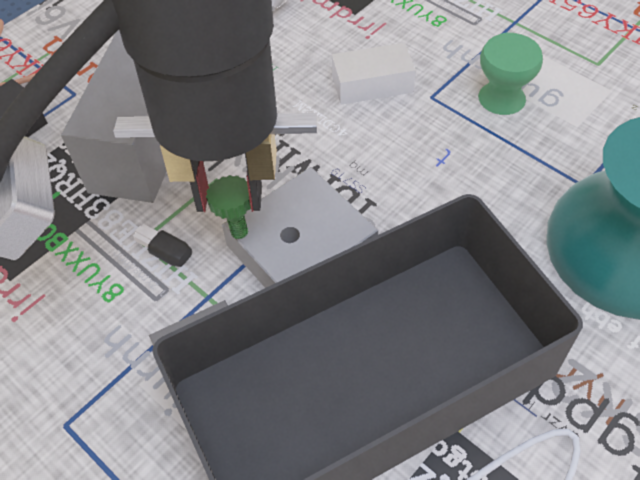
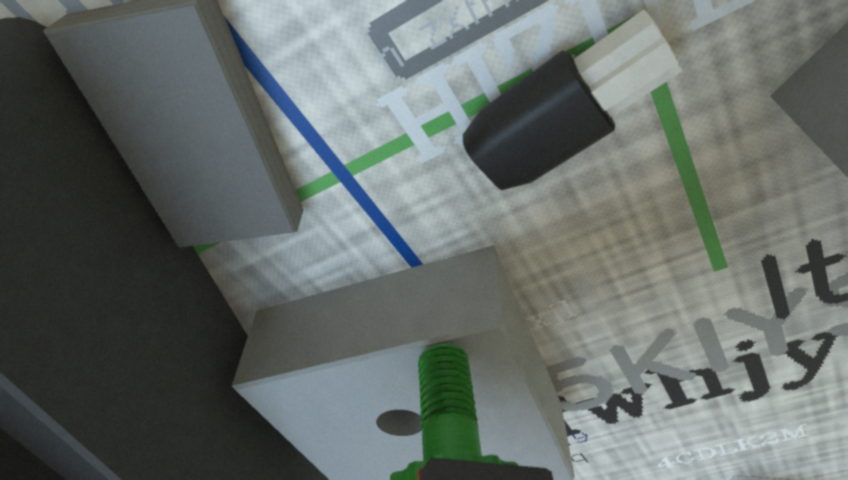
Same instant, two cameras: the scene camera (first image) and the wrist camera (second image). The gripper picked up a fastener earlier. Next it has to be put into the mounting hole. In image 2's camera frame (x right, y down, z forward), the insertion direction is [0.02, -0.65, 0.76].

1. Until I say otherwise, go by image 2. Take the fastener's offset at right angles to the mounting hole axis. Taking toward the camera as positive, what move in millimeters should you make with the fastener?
-32 mm
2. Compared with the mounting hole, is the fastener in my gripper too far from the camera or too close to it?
It's too close to the camera.
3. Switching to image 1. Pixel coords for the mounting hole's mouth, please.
[290, 234]
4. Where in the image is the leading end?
[239, 232]
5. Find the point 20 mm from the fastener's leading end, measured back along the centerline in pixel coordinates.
[234, 213]
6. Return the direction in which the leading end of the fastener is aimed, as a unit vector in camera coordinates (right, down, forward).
[0.08, 0.61, 0.79]
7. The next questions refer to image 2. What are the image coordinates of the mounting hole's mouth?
[400, 423]
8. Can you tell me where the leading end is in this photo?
[443, 359]
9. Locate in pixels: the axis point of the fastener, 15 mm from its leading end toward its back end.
[448, 416]
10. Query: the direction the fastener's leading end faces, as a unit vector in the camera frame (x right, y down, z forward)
[-0.05, -0.63, 0.77]
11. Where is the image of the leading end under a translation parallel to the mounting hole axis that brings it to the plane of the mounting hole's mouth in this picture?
[443, 351]
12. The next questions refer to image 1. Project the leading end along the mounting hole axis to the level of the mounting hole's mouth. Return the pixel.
[240, 234]
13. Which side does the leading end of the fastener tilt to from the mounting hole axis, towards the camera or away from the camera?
towards
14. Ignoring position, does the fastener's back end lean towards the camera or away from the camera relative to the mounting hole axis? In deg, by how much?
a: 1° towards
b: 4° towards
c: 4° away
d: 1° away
c
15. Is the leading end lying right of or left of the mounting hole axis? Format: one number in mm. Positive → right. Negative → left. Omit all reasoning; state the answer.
-32
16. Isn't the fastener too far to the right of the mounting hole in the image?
No
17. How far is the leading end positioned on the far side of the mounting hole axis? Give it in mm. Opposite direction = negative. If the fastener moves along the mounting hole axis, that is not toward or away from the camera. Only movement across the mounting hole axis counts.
7
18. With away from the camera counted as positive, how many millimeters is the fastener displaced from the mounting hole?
7 mm
